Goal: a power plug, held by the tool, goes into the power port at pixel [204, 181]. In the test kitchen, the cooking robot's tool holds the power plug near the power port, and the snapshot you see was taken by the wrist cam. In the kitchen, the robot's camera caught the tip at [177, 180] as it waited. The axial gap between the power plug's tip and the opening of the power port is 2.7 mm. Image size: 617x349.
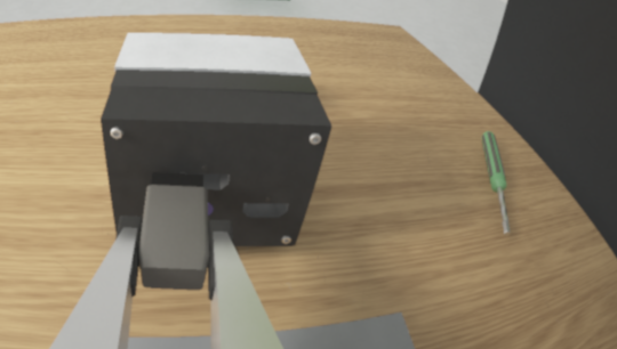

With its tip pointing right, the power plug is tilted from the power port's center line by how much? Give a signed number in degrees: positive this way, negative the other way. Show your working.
Tip at [177, 180]
30 mm back along its center line: [174, 241]
If it were straight, that would be at [173, 243]
The difference has a component of 0.9 px right
At about 3.1 px/mm, that's 0.9 / 3.1 = 0.3 mm
Its tail end leans asin(0.3 / 30) = 1° that way, so its tip points left
Answer: -1
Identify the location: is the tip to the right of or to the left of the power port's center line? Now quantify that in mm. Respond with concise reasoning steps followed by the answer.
Tip at [177, 180], power port at [204, 181]
Gap along the axis ≈ 2.7 mm
Pushed straight in, it lands at [177, 176]
Its miss has a component of 26.5 px left
Scale that way ≈ 2.61 px/mm
Offset = 26.5 / 2.61 = 10.2 mm
Answer: left, 10.2 mm
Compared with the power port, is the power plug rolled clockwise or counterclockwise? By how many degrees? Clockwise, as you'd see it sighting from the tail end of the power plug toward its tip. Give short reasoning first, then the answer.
Across its tip, its midline runs from [152, 179] to [202, 181]
Matched to the power port, that would run from [152, 180] to [202, 181]
So it's rolled about 1° clockwise
Answer: clockwise, 1 deg
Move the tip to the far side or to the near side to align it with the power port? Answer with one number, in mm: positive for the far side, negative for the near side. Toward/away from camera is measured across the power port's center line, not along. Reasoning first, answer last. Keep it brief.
Tip at [177, 180], power port at [204, 181]
Gap along the axis ≈ 2.7 mm
Pushed straight in, it lands at [177, 176]
Its miss has a component of 5.0 px to the near side
Scale that way ≈ 1.92 px/mm
Offset = 5.0 / 1.92 = 2.6 mm
Answer: 2.6
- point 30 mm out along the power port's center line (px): [204, 242]
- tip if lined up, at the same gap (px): [204, 186]
